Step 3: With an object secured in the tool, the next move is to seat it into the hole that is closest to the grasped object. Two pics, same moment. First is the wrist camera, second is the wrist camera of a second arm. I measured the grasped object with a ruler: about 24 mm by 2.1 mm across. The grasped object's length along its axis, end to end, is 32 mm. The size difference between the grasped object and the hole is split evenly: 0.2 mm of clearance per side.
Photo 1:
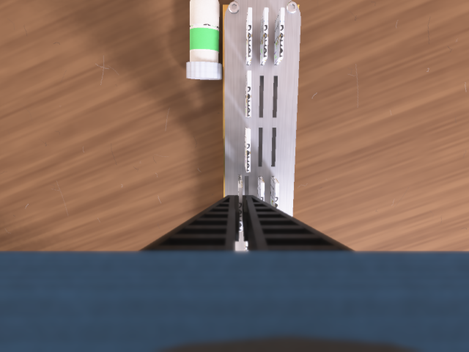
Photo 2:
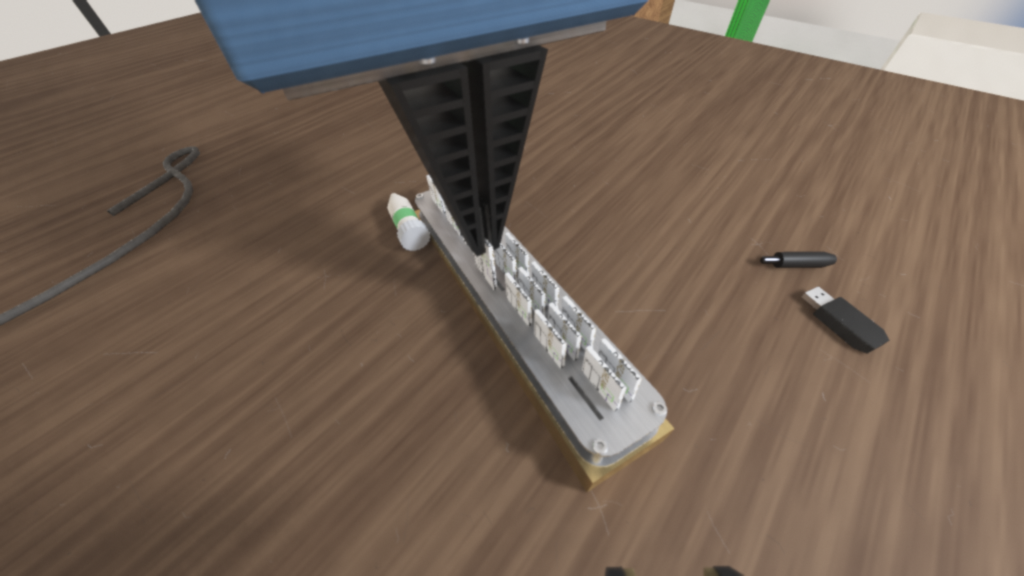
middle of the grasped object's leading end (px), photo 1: (239, 193)
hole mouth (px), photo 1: (246, 194)
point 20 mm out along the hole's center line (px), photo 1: (247, 203)
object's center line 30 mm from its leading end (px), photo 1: (240, 208)
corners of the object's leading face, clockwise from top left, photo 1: (238, 174), (241, 174), (241, 211), (238, 211)
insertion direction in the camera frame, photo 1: [0.01, -0.19, 0.98]
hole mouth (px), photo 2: (494, 278)
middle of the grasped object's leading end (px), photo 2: (486, 276)
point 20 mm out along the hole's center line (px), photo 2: (491, 252)
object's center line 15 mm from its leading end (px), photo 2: (483, 258)
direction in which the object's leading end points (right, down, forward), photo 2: [0.05, 0.66, 0.75]
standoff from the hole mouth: 2 mm
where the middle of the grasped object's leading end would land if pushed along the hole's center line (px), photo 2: (486, 279)
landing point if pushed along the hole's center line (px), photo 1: (239, 192)
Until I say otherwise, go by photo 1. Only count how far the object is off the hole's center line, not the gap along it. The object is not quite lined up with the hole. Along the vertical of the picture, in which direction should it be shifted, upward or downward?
Downward
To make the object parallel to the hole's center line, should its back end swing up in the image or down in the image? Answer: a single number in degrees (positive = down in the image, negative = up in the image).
-1
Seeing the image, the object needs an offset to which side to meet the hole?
The right
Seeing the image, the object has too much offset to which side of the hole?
The left
